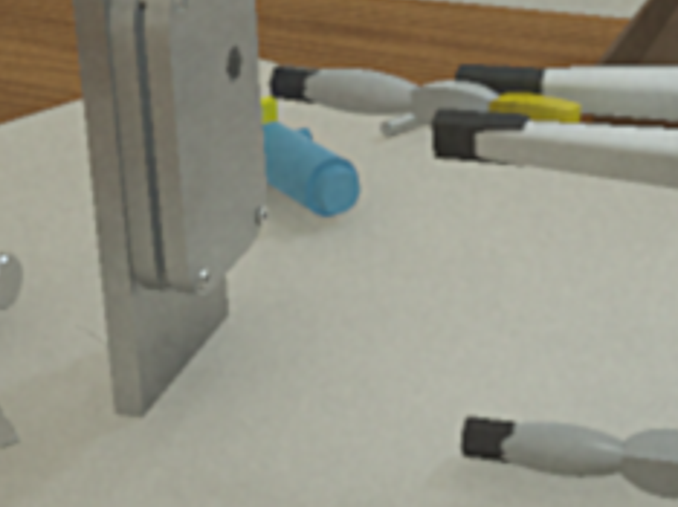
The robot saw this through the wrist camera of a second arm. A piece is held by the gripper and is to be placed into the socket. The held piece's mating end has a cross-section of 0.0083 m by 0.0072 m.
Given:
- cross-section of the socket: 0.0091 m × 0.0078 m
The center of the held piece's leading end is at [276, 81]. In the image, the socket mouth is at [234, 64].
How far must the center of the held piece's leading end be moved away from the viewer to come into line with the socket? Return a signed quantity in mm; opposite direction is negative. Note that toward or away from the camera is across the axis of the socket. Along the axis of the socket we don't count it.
1.3
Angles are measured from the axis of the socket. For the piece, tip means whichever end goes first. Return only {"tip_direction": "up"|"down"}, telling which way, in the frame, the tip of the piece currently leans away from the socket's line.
{"tip_direction": "up"}
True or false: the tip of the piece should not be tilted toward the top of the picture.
True
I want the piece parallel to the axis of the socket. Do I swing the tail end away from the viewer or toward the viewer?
Away
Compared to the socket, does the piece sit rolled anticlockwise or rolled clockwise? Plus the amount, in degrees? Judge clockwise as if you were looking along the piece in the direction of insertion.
Can't tell exactly from this view: probably between 30° clockwise and 6° anticlockwise. I'd look again from closer, or from another side.
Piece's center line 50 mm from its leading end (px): [493, 109]
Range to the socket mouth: 29.5 cm
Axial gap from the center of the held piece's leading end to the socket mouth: 10.7 mm
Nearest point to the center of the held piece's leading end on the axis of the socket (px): [279, 67]
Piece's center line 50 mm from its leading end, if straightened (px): [498, 95]
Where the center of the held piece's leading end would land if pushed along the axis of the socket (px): [230, 78]
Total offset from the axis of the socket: 3.4 mm
